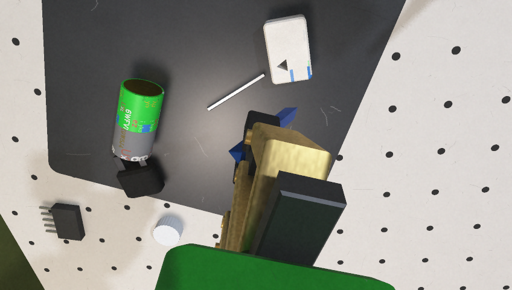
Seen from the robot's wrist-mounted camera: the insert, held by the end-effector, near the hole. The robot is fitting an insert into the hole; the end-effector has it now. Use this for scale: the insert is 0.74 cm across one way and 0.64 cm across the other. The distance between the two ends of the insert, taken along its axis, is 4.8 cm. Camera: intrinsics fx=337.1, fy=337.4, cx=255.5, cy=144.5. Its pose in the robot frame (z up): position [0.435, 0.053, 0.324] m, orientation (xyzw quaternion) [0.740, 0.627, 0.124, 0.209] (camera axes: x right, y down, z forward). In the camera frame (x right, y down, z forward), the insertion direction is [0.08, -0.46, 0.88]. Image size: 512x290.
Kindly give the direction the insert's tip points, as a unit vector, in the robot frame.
[0.01, 0.50, -0.87]
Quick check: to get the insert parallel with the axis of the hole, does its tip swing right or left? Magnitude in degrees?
29.5 degrees left
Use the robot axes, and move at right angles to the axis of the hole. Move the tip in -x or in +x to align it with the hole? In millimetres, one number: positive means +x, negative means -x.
-1
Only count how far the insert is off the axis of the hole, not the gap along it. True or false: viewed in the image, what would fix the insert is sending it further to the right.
False
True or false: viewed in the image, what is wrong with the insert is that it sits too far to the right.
True
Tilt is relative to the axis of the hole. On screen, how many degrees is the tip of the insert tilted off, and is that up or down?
4.8°, up
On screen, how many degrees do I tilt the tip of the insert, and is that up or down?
4.8°, down
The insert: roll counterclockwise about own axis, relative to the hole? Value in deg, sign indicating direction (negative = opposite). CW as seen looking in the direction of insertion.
-25.1
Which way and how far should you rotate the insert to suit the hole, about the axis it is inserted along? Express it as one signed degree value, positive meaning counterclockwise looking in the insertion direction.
+25.1°
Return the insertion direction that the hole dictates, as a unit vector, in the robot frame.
[0.00, 0.00, -1.00]
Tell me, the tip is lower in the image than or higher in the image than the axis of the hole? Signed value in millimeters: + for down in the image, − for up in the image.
0
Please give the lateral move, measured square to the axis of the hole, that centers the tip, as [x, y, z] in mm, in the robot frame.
[-0.7, -5.2, 0.0]
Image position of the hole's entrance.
(283, 65)
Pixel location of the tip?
(292, 111)
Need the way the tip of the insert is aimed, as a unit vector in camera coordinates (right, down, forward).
[0.56, -0.46, 0.69]
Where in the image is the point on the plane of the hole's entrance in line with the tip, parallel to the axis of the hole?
(290, 65)
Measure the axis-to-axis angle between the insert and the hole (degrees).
30.0
